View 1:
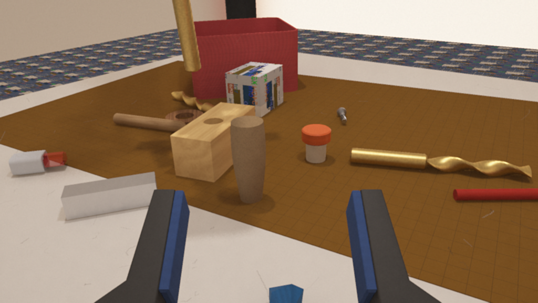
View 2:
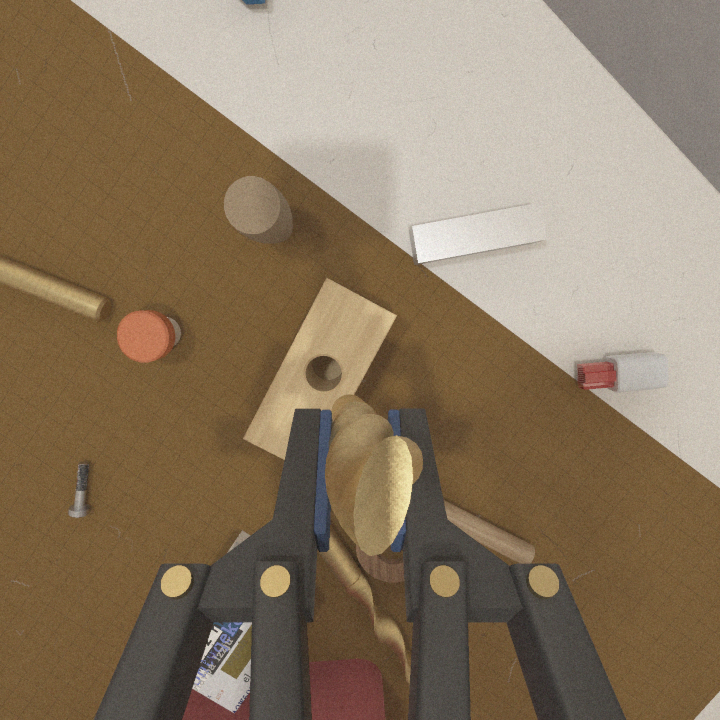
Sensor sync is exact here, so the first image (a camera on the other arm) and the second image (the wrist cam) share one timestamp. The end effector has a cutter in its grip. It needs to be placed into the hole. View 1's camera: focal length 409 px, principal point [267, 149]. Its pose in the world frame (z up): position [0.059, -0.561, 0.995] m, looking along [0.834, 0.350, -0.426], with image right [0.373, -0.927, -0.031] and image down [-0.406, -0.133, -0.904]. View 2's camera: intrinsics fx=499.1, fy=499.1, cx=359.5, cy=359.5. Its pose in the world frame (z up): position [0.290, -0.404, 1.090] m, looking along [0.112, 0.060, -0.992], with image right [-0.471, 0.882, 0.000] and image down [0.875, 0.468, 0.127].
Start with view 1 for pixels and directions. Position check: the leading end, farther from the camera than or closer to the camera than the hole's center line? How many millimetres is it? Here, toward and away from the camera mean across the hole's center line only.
8.0 mm farther
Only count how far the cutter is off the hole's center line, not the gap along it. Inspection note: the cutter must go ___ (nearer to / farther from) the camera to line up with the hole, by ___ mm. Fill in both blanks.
Nearer to, 8.0 mm
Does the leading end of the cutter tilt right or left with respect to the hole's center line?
Right
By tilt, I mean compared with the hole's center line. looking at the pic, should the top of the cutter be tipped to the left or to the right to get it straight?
right
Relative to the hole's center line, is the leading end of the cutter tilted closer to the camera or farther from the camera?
Farther
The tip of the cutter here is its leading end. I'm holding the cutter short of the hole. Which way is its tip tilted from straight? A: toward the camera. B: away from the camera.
B
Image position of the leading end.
[193, 69]
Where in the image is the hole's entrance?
[213, 120]
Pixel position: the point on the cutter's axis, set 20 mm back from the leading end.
[188, 44]
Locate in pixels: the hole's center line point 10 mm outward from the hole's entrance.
[212, 108]
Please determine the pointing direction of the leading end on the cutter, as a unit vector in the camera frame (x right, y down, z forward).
[0.06, 0.82, 0.57]
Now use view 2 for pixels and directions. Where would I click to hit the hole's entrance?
[323, 374]
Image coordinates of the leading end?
[349, 411]
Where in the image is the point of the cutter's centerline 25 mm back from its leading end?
[351, 417]
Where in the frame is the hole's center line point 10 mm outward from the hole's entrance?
[321, 377]
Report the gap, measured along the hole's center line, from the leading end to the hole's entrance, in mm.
40.2
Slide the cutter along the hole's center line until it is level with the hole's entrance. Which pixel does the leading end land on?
[351, 390]
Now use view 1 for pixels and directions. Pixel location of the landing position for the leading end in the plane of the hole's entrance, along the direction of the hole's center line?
[198, 118]
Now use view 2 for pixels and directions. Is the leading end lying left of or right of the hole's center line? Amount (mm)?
11.9 mm right
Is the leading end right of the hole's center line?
Yes
